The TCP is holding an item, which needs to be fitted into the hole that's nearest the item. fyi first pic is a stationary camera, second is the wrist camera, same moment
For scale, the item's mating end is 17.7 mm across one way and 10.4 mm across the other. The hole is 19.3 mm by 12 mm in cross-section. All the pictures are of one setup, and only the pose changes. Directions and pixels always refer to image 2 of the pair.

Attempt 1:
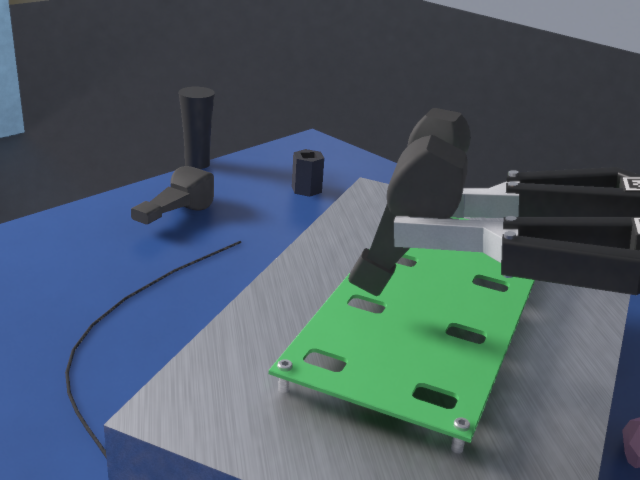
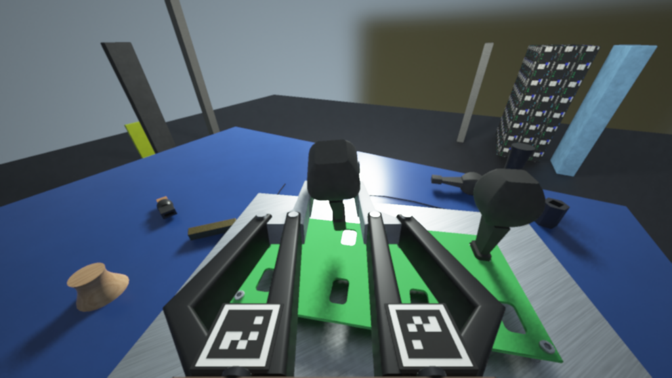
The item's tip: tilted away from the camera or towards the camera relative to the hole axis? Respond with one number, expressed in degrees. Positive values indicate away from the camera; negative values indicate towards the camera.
21
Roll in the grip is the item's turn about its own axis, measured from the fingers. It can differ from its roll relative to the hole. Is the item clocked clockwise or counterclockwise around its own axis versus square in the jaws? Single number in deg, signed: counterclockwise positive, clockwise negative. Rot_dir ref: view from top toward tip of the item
1
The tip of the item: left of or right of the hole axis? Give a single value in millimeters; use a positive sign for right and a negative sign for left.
-7.8
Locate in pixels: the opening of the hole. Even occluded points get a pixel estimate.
(348, 236)

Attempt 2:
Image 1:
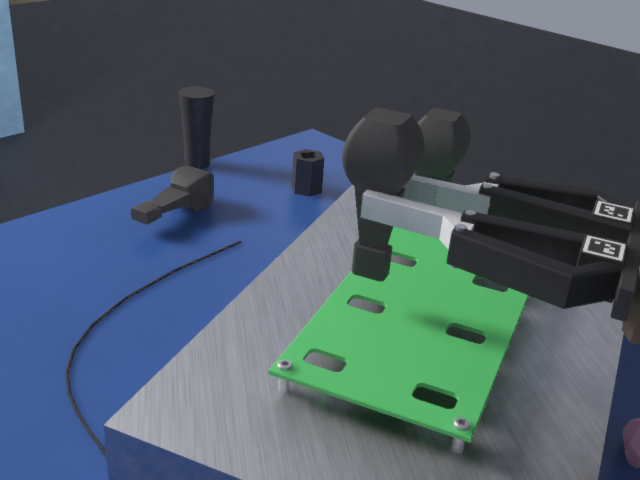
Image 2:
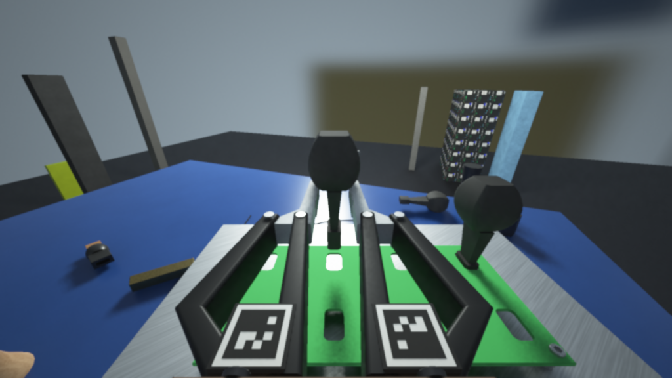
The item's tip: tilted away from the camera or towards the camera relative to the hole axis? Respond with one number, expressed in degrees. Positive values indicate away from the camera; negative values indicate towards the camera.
0
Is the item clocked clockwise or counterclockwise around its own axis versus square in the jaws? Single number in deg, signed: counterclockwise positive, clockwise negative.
0
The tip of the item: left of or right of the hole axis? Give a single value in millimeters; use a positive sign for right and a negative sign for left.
0.0
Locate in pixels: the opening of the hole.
(334, 260)

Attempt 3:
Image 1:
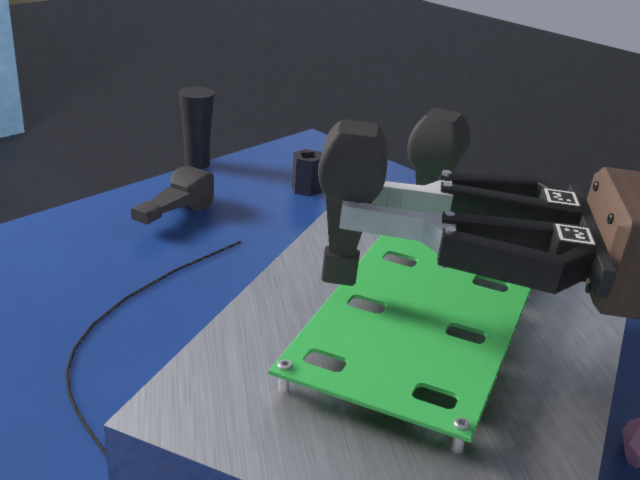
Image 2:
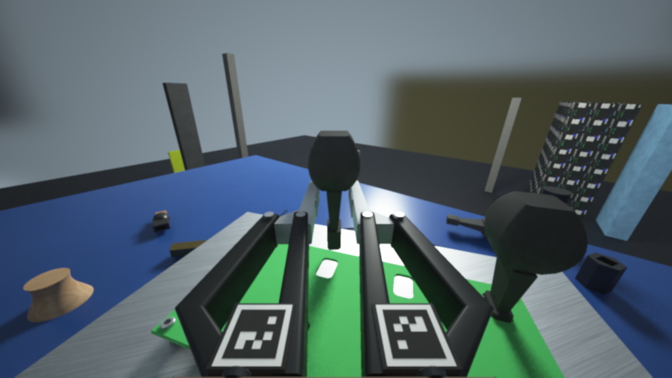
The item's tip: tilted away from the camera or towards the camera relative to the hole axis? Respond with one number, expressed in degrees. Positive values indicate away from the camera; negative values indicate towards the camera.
2
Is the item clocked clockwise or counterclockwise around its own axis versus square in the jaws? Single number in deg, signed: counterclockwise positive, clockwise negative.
0
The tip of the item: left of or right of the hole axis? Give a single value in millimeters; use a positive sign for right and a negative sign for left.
5.0
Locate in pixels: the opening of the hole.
(327, 267)

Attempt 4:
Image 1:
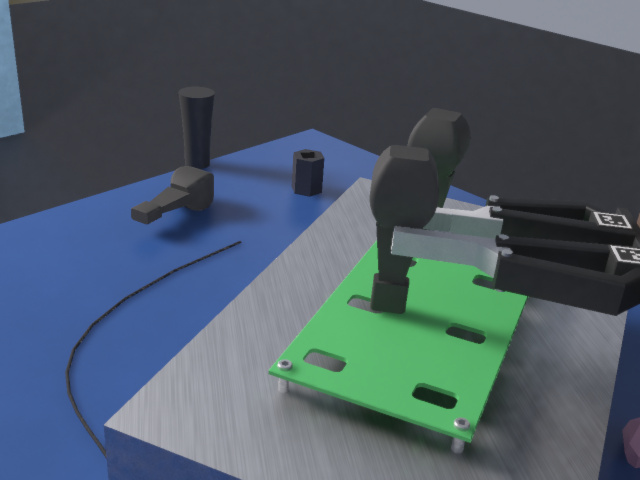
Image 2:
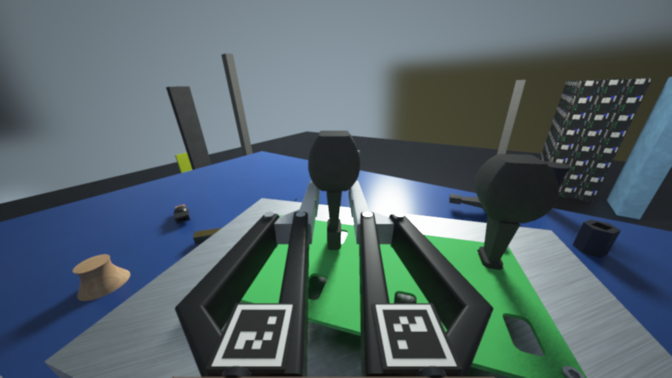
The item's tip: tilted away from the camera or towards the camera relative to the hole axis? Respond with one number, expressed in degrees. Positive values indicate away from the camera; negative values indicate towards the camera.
1
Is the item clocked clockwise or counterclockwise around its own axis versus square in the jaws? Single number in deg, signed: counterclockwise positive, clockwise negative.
0
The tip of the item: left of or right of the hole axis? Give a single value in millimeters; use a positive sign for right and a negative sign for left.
-3.8
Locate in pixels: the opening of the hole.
(338, 236)
